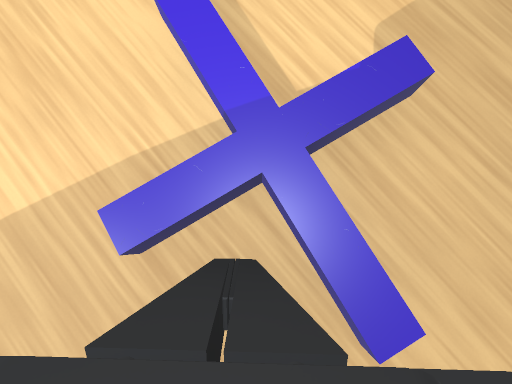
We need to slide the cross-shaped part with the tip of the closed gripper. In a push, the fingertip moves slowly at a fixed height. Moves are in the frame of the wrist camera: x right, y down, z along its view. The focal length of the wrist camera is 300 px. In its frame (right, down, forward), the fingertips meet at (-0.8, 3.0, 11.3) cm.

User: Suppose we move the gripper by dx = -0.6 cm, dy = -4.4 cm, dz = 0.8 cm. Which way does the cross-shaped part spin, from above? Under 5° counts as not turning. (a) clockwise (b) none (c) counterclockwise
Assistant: a

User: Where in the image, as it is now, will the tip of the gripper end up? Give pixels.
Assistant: (221, 157)

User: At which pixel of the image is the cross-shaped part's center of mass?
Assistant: (270, 147)
